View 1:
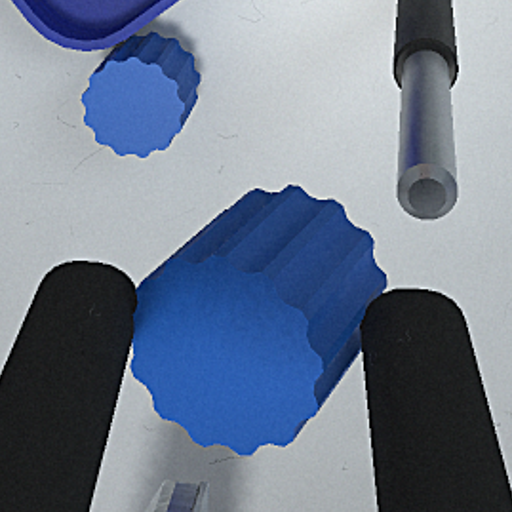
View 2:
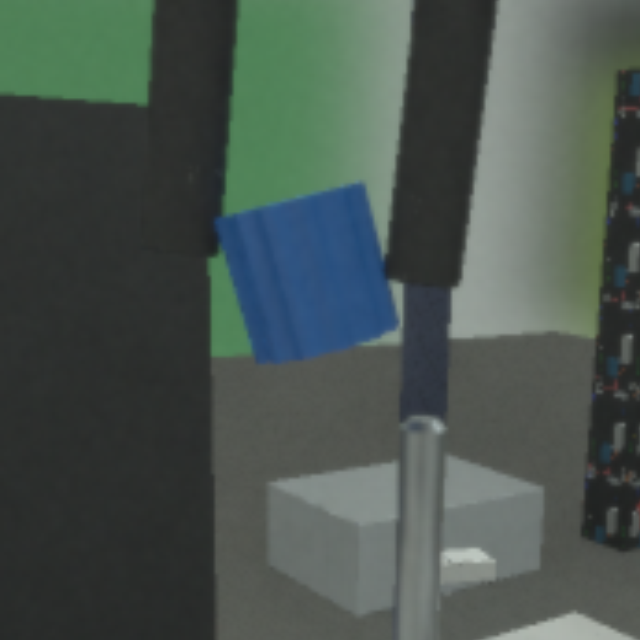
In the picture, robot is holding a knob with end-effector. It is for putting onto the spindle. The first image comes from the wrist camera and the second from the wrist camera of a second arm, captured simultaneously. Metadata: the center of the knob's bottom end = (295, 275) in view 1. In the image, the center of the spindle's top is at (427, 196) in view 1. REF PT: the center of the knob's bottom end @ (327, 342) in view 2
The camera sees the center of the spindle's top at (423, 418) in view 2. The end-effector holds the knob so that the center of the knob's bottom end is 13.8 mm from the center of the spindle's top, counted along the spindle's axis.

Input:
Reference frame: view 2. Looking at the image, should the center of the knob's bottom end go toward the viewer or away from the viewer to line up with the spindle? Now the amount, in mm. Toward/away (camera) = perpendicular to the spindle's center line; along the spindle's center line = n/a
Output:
Away, 7 mm

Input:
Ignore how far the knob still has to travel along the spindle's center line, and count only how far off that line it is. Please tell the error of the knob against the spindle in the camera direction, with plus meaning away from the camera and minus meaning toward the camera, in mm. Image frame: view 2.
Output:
-7 mm

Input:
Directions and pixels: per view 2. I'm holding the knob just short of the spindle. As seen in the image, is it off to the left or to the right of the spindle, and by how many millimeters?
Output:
To the left, 16 mm

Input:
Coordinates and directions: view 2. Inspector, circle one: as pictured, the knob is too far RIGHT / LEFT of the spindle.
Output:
Left
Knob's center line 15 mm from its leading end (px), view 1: (249, 325)
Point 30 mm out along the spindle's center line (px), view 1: (428, 294)
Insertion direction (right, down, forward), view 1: [0.16, -0.27, 0.95]
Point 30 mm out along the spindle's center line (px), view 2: (429, 243)
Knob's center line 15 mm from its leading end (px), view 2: (303, 252)
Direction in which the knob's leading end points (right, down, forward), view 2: [0.23, 0.93, 0.28]
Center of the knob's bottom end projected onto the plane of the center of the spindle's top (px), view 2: (326, 424)
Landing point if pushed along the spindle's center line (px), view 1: (304, 232)

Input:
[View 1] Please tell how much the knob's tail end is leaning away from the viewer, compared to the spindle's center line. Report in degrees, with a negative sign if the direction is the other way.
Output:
1

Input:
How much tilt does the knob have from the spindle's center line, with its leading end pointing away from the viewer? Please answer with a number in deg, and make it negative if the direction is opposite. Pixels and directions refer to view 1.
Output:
-1
